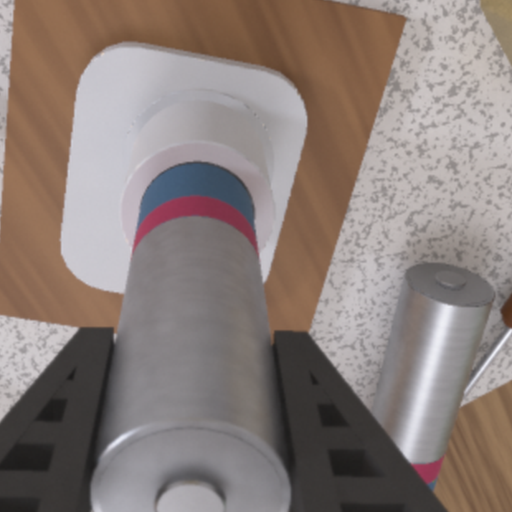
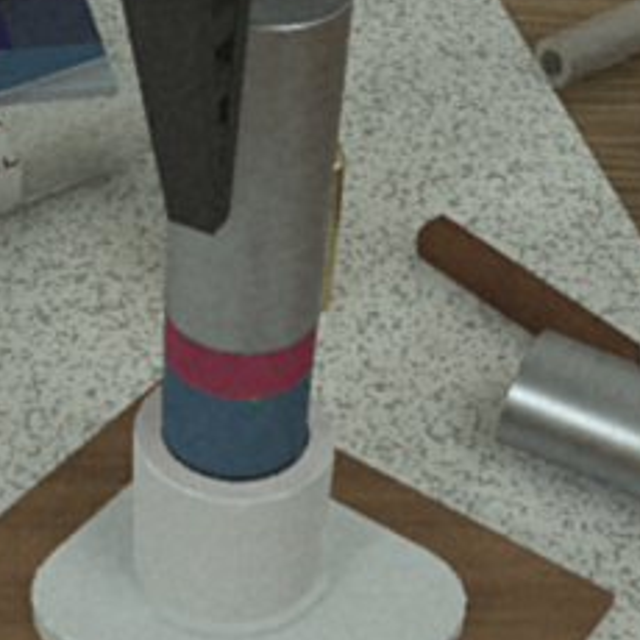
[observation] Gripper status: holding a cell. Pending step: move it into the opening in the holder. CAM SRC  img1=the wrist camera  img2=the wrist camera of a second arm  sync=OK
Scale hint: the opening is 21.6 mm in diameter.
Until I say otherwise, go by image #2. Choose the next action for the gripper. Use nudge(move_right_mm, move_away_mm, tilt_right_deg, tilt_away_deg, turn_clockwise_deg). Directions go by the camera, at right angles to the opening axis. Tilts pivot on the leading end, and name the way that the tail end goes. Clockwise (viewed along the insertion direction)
nudge(0.2, 0.1, 0, 0, 0)
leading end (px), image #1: (196, 216)
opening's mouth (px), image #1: (197, 216)
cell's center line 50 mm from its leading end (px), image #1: (192, 380)
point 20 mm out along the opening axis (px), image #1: (196, 267)
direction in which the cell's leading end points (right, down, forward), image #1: [0.00, -0.48, 0.88]
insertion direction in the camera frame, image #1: [0.00, -0.48, 0.88]
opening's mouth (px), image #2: (235, 429)
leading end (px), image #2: (233, 427)
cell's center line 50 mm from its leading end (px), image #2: (253, 128)
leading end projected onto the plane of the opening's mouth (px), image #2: (233, 429)
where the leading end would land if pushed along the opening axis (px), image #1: (196, 215)

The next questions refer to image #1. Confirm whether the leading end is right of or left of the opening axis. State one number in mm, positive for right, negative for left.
0

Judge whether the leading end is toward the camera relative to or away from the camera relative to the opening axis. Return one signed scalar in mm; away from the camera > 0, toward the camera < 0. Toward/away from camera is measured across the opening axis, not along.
0
